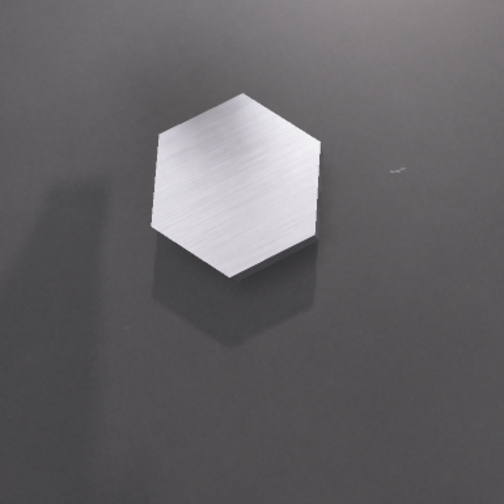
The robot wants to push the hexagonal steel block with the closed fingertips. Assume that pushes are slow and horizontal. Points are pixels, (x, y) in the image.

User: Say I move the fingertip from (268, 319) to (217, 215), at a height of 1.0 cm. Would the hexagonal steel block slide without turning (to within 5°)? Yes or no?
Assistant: No
